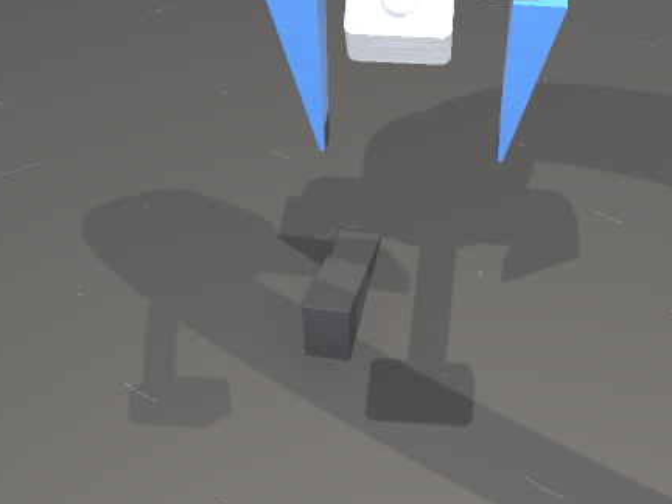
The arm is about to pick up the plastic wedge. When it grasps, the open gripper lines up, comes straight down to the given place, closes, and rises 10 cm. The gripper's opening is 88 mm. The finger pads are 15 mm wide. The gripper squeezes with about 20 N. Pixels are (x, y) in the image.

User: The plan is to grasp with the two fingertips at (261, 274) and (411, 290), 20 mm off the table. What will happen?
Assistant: It's held firmly, and lifts cleanly.
